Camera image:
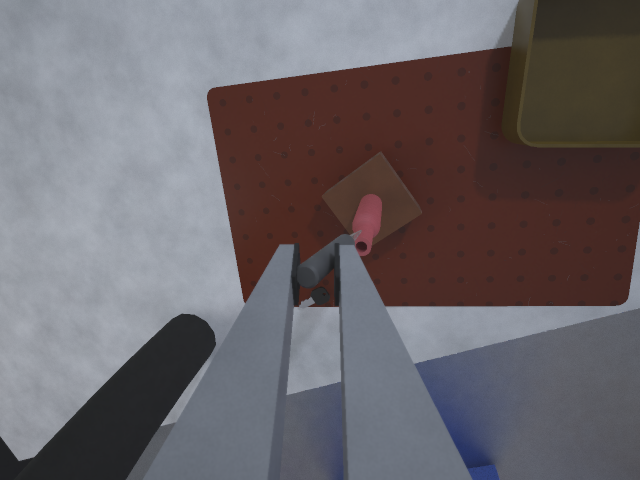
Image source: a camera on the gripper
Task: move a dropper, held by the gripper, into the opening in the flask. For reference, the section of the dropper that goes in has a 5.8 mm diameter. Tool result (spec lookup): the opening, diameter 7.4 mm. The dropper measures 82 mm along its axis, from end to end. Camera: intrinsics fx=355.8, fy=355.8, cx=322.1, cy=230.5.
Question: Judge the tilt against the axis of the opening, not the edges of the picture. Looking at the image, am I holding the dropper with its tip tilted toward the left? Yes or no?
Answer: No

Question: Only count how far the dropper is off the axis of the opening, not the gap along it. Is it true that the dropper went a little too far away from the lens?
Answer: No

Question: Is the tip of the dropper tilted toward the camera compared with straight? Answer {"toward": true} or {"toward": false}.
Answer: {"toward": false}

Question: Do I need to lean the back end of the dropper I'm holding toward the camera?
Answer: No.

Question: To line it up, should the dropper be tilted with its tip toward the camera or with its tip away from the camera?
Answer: Tilt it 2° with its tip toward the camera.
